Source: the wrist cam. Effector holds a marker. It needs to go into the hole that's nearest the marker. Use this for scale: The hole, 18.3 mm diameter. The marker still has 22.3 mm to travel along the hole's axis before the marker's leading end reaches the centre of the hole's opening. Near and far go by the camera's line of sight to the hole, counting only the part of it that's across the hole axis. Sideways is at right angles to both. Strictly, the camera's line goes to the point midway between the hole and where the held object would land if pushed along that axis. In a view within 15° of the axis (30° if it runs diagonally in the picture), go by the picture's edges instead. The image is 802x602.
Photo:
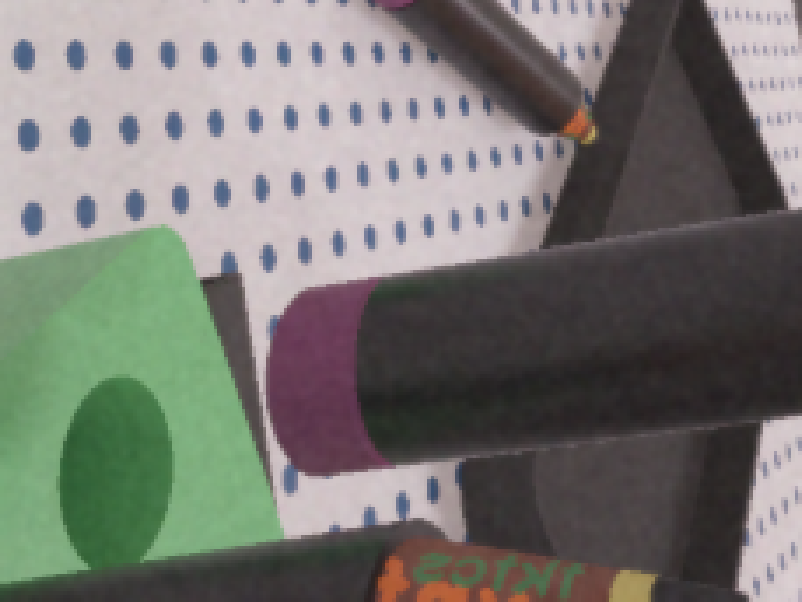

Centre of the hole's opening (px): (118, 472)
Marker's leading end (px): (308, 380)
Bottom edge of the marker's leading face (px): (311, 466)
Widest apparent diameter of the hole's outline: 199 px
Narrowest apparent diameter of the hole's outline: 114 px
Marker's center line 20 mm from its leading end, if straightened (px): (480, 348)
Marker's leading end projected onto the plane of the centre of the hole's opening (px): (129, 414)
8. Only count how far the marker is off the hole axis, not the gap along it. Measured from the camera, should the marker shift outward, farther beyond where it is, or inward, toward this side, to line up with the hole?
Inward
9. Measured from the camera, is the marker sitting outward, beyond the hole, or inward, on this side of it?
Outward
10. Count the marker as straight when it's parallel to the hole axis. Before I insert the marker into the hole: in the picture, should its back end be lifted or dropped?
Lifted
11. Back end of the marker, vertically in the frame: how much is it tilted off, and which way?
2°, down
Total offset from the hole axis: 5.7 mm
